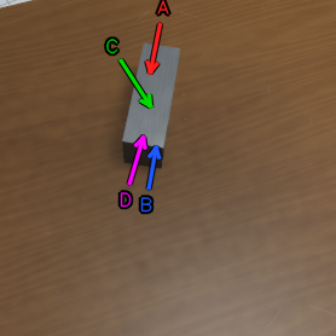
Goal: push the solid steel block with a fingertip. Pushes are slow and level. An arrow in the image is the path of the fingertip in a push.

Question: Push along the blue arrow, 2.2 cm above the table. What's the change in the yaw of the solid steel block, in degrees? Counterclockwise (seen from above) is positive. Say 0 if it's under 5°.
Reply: 0
